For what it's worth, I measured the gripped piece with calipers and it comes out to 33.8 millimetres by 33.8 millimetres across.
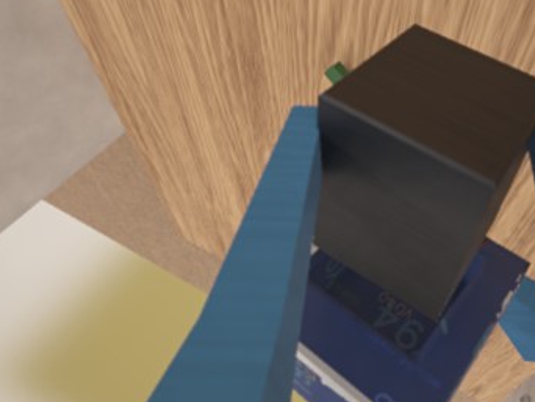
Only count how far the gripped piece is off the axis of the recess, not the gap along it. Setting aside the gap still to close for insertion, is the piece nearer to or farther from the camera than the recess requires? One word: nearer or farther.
farther
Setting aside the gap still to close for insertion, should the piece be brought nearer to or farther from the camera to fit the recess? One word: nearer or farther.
nearer
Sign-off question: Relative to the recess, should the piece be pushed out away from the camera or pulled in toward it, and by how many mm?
In toward the camera, 1.9 mm
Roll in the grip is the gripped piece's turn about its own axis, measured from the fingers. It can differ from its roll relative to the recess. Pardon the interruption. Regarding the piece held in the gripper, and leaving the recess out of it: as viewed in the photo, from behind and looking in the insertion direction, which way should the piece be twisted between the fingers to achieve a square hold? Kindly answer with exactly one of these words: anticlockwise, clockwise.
anticlockwise
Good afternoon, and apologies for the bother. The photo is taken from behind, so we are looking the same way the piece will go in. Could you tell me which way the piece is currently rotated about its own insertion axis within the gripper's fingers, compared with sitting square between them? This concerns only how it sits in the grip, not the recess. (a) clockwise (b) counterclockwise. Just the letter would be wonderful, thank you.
a
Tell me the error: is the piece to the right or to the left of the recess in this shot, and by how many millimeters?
To the right, 1.1 millimeters
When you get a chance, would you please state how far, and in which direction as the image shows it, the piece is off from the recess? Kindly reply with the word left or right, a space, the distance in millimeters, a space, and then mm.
right 1.1 mm
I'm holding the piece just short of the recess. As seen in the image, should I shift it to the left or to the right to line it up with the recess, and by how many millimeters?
To the left, 1.1 mm
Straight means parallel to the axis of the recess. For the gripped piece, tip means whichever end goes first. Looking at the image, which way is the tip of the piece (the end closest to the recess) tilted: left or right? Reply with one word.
left
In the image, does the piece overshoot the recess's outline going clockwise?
No.
